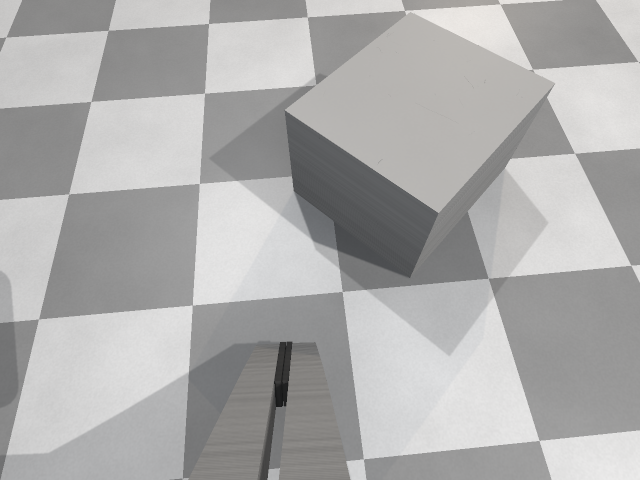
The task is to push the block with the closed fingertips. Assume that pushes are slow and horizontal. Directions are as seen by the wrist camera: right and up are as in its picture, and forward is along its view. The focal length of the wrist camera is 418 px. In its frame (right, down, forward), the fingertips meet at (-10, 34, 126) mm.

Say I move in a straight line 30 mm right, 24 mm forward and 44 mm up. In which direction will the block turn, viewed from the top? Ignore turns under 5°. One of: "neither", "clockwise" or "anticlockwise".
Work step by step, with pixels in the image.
The push goes from (286, 352) to (375, 210).
In the image, it goes mostly up.
The center of mass is at (410, 143). Projected to the push's height, it's at (403, 168).
The push's line passes through the center of mass.
Pushing up, through the center of mass, slides it with almost no turn.
Answer: neither

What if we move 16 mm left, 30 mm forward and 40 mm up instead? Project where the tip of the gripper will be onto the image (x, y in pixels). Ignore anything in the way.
(251, 223)

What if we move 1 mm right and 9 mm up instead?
(290, 323)

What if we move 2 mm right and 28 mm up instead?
(294, 258)

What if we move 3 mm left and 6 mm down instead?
(276, 371)
